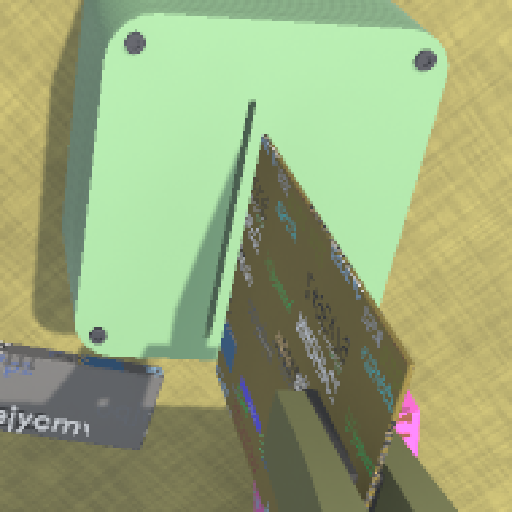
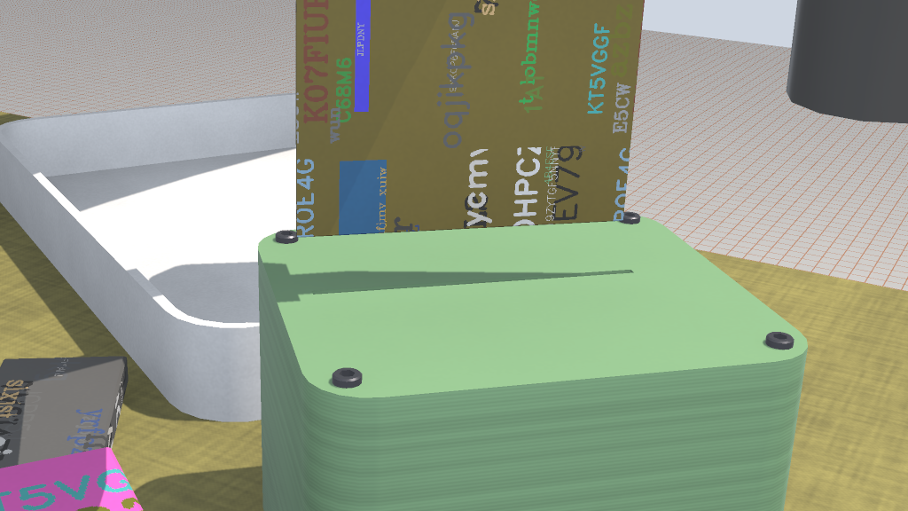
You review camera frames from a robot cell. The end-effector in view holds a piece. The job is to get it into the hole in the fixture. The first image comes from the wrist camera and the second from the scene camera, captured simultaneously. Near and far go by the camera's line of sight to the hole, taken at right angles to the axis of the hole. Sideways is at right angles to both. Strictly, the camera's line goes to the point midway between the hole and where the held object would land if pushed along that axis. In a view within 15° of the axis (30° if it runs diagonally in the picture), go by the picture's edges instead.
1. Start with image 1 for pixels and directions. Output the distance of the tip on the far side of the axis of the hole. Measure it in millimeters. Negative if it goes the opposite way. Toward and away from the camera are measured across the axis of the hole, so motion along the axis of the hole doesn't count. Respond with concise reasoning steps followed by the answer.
Image 1: tip at [239, 260], hole at [228, 227]
Image 2: tip at [465, 228], hole at [478, 281]
Let g be the gap along the axis, d the offset away from image 1's camera, and s the offset to the right in image 1
s ≈ -0.6 mm
In image 1 it looks 7.1 mm out along the axis: 0.46 g + 0.89 d = 7.1
In image 2 it looks 8.4 mm out along the axis: 0.93 g - 0.27 d - 0.25 s = 8.4
Solving: g = 9.7 mm, d = 2.9 mm
Answer: 2.9
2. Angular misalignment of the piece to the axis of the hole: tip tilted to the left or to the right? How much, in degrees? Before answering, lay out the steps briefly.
Tip at [239, 260]
50 mm back along its center line: [298, 390]
If it were straight, that would be at [294, 390]
The difference has a component of 3.8 px to the right
At about 6.05 px/mm, that's 3.8 / 6.05 = 0.6 mm
Its tail end leans asin(0.6 / 50) = 1° that way, so its tip points to the left
Answer: 1° left
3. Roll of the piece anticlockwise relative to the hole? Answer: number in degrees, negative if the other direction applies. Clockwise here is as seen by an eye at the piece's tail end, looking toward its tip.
0
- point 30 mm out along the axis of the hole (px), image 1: [257, 293]
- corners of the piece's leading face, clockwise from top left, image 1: [261, 140], [265, 140], [219, 364], [215, 364]
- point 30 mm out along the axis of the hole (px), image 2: [486, 101]
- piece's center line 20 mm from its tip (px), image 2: [471, 106]
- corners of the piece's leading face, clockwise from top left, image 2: [305, 235], [613, 219], [615, 221], [305, 237]
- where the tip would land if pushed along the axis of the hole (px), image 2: [462, 284]
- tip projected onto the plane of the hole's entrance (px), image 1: [230, 239]
